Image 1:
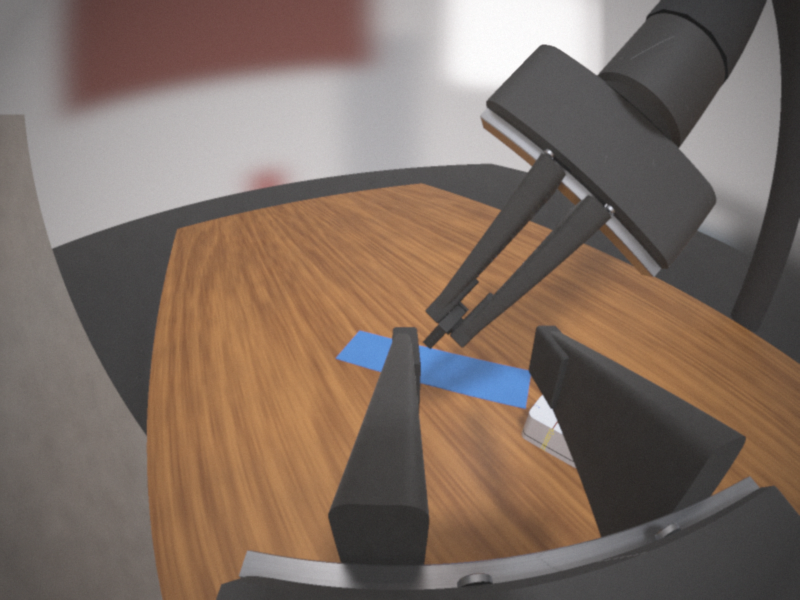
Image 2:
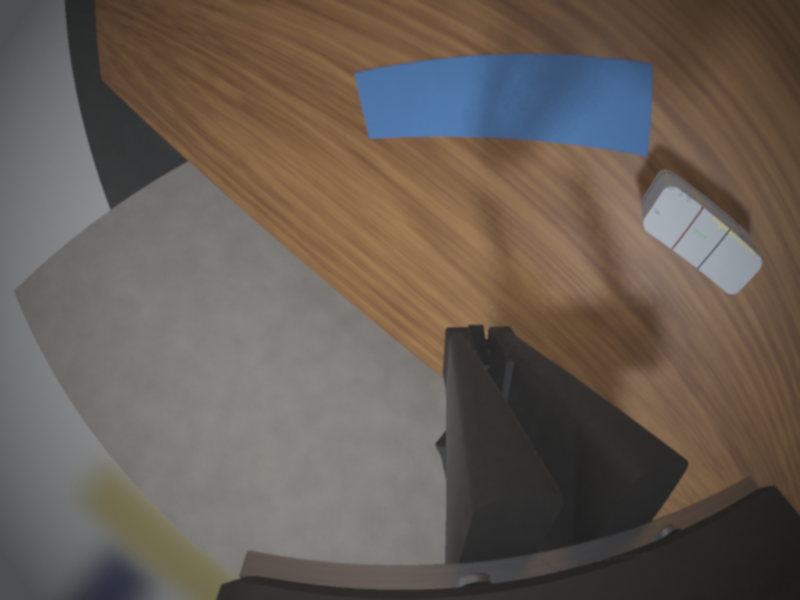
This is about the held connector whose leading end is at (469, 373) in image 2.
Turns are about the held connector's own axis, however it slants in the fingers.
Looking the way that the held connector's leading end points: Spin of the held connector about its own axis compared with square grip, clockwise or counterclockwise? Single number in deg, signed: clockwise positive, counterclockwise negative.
1

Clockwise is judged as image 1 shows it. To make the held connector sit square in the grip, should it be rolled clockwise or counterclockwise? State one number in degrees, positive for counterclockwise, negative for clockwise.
-1
